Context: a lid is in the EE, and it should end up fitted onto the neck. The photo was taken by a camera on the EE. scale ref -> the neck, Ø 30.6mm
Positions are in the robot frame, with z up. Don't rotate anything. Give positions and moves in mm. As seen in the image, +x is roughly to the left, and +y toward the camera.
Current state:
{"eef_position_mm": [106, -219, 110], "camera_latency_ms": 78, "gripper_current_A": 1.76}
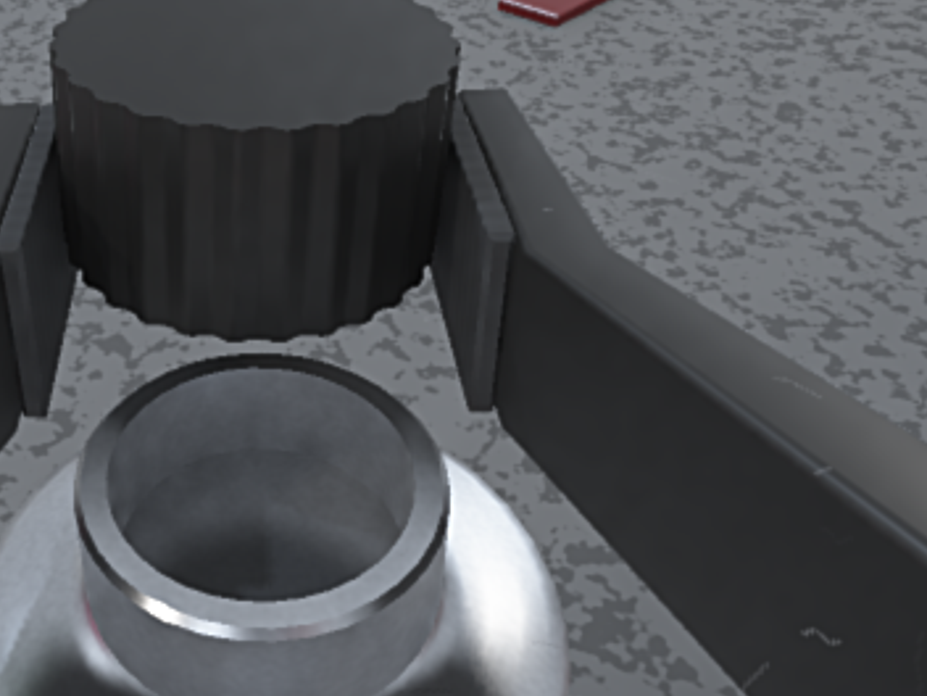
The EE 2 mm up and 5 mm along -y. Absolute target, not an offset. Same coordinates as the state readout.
[106, -224, 112]
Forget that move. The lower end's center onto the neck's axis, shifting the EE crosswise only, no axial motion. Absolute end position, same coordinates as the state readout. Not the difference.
[104, -191, 110]
